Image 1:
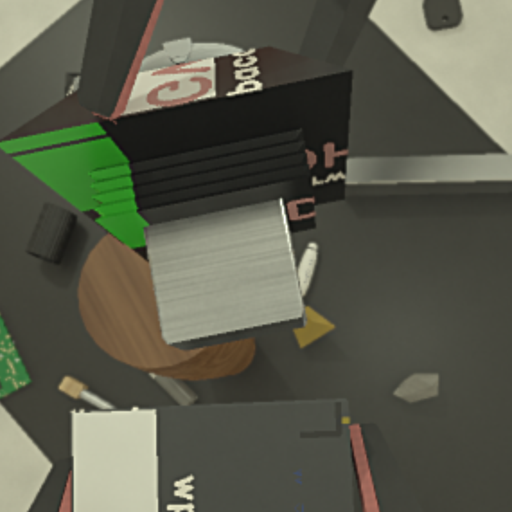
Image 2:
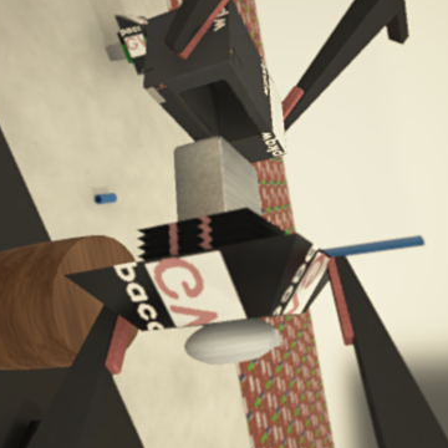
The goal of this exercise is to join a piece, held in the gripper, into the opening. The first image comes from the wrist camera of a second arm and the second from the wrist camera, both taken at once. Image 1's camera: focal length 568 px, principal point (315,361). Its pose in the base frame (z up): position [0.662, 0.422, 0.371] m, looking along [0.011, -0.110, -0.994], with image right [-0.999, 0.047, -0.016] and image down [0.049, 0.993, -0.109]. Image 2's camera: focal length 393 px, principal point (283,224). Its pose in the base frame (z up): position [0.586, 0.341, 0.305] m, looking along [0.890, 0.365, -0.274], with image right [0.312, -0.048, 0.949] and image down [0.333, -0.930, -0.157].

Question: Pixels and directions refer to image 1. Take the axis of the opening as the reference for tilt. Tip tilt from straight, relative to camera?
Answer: 2° toward the camera.

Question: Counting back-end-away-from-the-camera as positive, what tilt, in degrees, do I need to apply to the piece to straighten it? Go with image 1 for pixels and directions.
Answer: -2 degrees

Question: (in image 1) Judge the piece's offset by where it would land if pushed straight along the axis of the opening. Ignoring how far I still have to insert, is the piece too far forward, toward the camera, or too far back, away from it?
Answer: It's too far back.

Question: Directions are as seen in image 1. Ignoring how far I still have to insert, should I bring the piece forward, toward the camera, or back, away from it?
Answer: I should bring it forward.

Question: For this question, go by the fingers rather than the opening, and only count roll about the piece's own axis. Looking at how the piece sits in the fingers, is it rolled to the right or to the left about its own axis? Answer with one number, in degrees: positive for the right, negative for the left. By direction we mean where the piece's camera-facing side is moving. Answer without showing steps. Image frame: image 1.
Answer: +16

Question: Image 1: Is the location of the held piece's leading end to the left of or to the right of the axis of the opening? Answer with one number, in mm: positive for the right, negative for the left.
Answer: -0.3

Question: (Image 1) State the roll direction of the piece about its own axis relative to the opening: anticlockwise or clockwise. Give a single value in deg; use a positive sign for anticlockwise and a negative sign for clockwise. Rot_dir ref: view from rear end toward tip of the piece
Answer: 0

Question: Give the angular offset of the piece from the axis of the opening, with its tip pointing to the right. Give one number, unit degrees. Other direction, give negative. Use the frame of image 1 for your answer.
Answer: +9

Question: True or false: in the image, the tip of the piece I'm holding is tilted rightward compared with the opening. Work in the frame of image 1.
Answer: True
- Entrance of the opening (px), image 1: (243,403)
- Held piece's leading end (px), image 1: (240,335)
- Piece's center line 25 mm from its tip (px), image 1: (217,216)
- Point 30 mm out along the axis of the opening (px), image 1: (238,253)
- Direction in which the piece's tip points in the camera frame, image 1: [0.19, 0.98, -0.08]
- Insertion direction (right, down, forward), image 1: [0.04, 1.00, -0.07]
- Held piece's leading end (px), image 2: (218,158)
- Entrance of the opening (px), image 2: (222,118)
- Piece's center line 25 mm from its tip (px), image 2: (225,239)
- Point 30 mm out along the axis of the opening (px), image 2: (225,205)
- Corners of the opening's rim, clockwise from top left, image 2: (177,96), (224,81), (261,136), (221,147)
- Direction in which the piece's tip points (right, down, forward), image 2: [-0.12, -0.96, 0.24]
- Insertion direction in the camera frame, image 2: [-0.08, -0.92, 0.38]
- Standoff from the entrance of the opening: 13.8 mm
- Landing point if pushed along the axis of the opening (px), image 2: (217,120)
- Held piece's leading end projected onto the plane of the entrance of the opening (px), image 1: (242,403)

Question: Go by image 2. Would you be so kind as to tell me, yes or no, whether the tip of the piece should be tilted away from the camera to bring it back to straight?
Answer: Yes

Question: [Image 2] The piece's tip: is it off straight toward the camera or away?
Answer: Toward, by 8°.

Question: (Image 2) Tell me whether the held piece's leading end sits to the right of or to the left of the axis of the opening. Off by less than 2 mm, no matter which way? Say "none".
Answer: none
